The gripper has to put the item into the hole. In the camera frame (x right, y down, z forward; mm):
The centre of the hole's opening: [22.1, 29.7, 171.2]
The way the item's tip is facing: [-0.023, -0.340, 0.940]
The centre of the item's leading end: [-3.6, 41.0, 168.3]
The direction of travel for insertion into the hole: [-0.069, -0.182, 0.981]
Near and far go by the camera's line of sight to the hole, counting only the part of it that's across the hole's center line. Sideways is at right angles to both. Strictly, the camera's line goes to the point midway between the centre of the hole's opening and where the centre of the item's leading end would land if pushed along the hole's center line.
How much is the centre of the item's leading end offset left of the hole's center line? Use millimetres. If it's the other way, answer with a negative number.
27.9

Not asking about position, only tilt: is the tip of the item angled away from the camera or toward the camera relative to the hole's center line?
Toward

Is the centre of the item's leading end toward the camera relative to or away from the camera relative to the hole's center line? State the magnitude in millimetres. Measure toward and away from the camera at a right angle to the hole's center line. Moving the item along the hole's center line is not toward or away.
2.5 mm away

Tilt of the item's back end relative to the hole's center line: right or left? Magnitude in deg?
5° left
